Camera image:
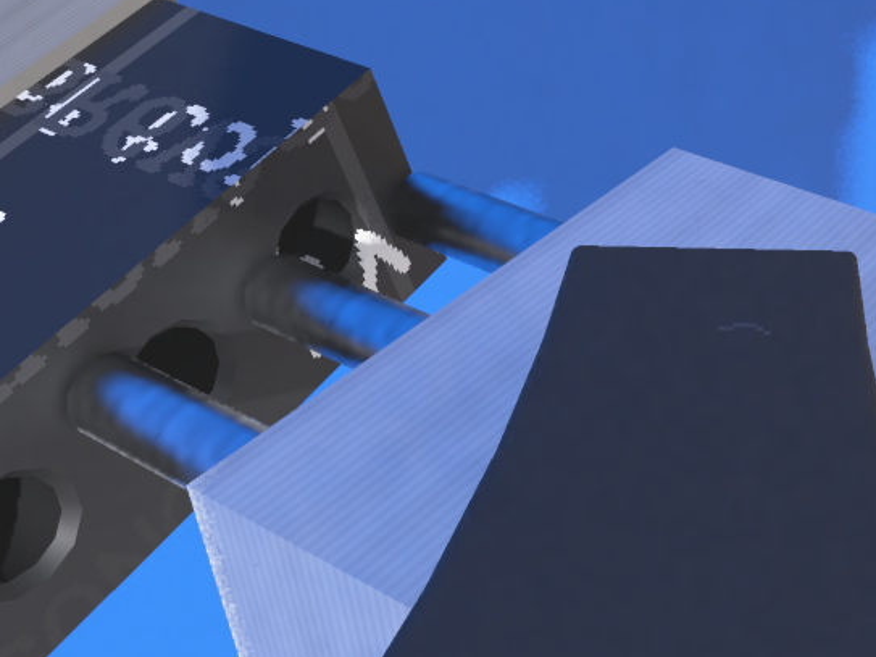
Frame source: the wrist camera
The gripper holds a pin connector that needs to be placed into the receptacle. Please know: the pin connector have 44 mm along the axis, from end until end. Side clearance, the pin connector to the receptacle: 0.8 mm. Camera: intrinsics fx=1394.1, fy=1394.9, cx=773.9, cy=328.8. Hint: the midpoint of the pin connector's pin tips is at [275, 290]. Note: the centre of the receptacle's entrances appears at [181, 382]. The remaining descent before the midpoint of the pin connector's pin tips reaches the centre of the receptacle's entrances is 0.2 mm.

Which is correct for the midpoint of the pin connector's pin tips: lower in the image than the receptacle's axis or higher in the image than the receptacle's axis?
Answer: higher
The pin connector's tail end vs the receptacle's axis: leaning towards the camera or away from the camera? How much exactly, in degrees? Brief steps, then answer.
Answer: If it were straight, the pin connector would be seen about 46° from end-on
It's seen about 47° from end-on
Its tail end leans 47 - 46 = 1° away from the camera, so its tip points towards the camera
Answer: 1° away
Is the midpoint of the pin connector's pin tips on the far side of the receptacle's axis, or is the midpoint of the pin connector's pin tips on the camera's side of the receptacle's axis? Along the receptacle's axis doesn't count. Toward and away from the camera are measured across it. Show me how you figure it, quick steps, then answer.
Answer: Tip at [275, 290], receptacle at [181, 382]
Gap along the axis ≈ 0.2 mm
Pushed straight in, it lands at [273, 289]
Its miss has a component of 35.4 px away from the camera
Scale that way ≈ 12.49 px/mm
Offset = 35.4 / 12.49 = 2.8 mm
Answer: far side
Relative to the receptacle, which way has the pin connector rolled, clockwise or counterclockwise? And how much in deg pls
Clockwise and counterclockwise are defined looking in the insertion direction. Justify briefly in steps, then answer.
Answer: Across its tip, its midline runs from [71, 414] to [437, 191]
Matched to the receptacle, that would run from [94, 457] to [427, 150]
So it's rolled about 14° clockwise
Answer: 14° clockwise
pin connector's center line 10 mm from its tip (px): [396, 344]
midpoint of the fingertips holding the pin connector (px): [716, 453]
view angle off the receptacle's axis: 45°
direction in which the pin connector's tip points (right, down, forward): [-0.85, -0.32, 0.42]
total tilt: 0°
